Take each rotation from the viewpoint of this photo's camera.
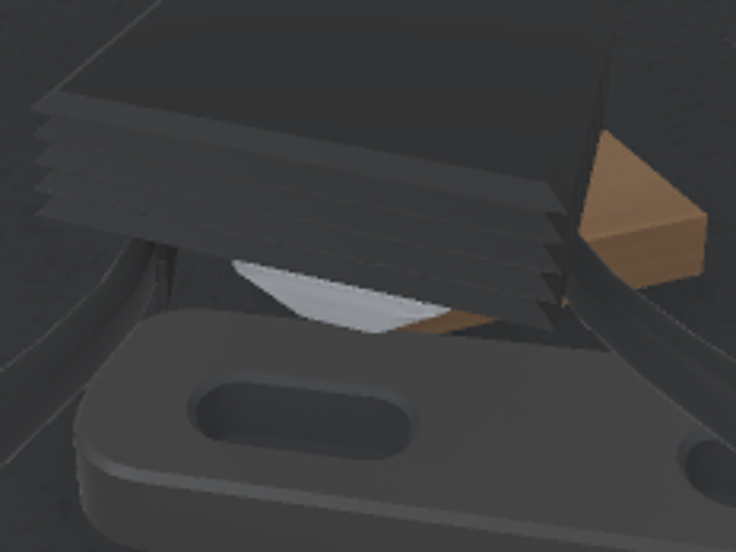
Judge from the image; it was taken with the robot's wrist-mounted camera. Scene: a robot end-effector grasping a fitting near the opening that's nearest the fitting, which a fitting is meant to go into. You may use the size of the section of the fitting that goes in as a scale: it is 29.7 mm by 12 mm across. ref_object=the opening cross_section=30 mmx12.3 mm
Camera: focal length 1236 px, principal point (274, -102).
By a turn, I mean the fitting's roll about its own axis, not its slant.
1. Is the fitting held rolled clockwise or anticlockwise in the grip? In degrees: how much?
clockwise, 20°
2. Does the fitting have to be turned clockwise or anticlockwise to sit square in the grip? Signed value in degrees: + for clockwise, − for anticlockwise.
-20
